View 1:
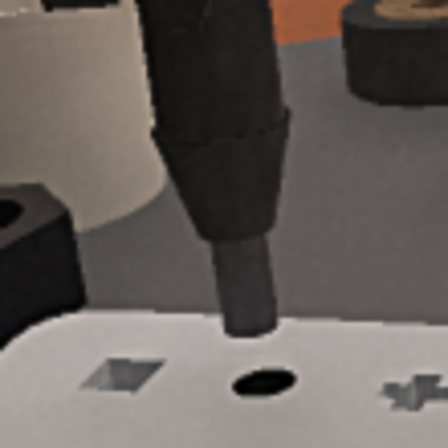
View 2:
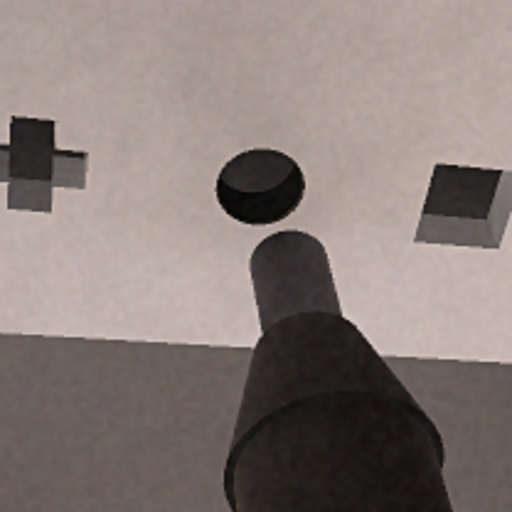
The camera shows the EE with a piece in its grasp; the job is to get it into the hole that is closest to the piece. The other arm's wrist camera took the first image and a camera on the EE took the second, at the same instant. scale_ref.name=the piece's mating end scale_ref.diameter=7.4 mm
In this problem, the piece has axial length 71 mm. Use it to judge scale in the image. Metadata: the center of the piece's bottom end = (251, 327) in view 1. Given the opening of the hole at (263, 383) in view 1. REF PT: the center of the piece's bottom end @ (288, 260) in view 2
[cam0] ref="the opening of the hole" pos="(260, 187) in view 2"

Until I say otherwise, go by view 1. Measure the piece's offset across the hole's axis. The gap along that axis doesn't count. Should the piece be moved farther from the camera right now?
No
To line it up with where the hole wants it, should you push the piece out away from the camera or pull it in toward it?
Pull in
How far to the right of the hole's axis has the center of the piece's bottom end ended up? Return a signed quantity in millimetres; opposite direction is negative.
-0.5
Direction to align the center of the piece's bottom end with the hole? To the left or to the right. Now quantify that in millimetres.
0.5 mm right
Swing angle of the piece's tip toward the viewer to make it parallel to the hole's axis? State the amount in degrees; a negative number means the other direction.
-1
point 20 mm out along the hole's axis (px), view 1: (242, 238)
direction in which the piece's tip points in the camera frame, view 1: [0.08, 0.88, 0.48]
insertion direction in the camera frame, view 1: [0.07, 0.86, 0.50]
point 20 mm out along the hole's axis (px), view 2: (286, 318)
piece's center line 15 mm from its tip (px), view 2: (311, 365)
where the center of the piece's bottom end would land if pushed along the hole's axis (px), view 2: (280, 225)
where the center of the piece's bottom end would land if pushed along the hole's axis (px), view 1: (257, 368)
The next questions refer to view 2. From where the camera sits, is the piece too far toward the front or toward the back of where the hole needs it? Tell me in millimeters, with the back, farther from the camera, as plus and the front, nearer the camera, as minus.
+4.7 mm
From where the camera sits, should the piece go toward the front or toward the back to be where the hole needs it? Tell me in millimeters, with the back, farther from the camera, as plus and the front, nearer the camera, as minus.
-4.7 mm
